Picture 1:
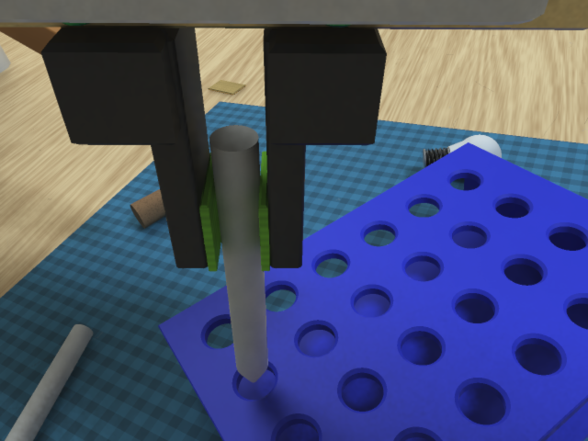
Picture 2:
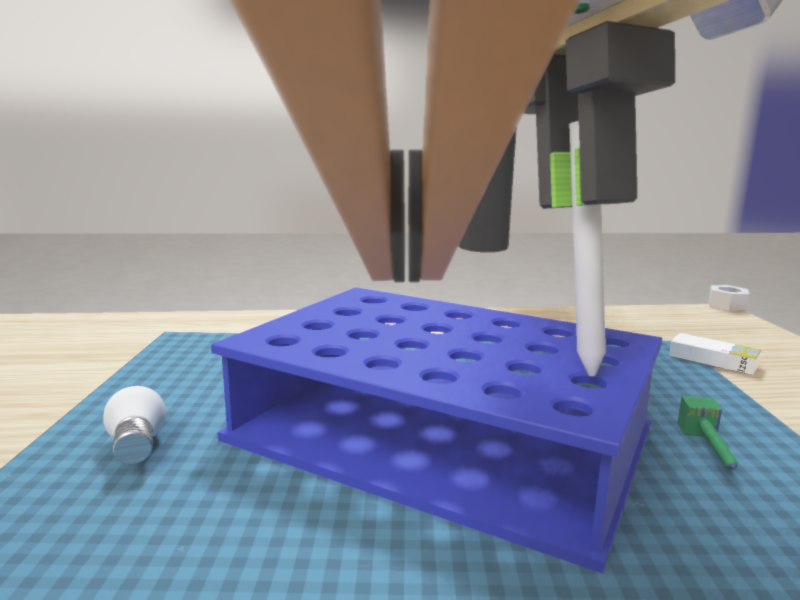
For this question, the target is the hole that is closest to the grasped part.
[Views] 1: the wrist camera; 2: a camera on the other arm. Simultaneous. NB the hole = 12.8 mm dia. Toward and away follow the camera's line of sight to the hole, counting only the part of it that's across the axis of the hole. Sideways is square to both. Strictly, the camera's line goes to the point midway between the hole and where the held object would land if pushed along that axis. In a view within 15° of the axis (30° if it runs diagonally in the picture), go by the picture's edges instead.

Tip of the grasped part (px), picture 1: [253, 379]
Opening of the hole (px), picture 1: [255, 379]
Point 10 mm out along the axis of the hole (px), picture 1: [247, 361]
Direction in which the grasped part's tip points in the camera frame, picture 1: [-0.01, 0.75, 0.66]
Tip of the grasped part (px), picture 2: [592, 375]
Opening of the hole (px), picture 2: [589, 380]
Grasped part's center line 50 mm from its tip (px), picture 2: [587, 235]
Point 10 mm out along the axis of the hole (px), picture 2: [592, 353]
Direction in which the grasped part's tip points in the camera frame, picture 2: [0.06, 0.99, 0.11]
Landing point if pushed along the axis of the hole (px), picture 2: [591, 379]
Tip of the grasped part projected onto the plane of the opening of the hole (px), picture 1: [254, 382]
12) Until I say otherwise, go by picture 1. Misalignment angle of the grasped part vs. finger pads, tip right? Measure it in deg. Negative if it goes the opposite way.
0
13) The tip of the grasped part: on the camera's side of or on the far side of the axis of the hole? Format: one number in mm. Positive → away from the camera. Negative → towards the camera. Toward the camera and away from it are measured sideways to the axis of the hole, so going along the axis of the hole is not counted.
-1
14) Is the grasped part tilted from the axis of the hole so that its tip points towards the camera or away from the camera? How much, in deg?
Away, 4 degrees
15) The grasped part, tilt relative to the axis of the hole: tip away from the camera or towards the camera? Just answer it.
Away
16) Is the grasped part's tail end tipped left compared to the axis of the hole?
No
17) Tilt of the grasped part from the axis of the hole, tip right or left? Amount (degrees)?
Left, 9 degrees
